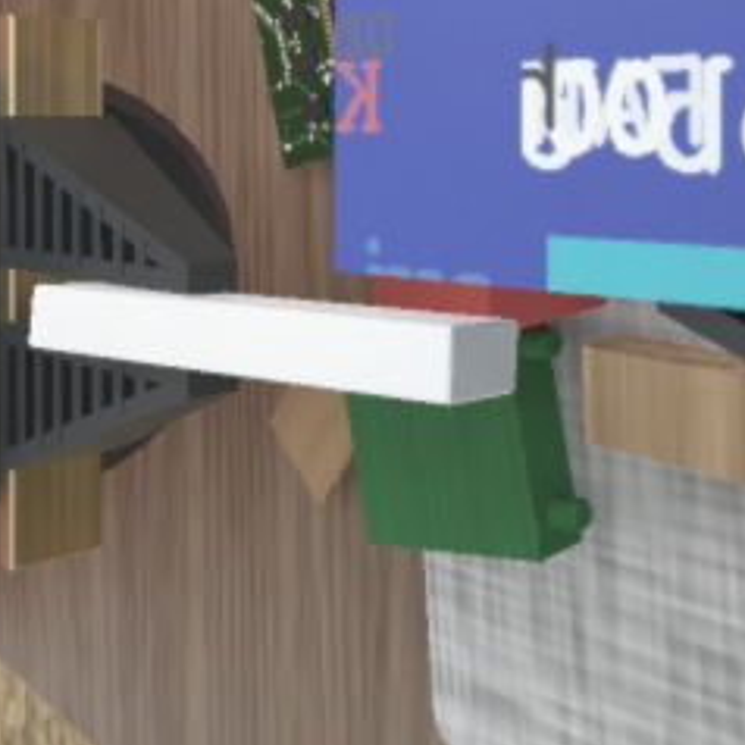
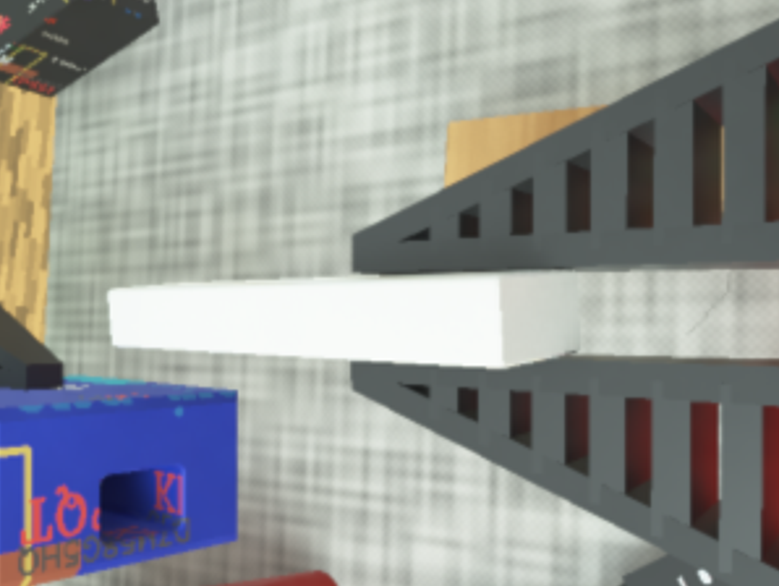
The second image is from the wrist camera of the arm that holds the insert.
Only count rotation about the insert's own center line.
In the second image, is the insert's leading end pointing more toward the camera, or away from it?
Away

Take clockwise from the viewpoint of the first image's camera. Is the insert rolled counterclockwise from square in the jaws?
No
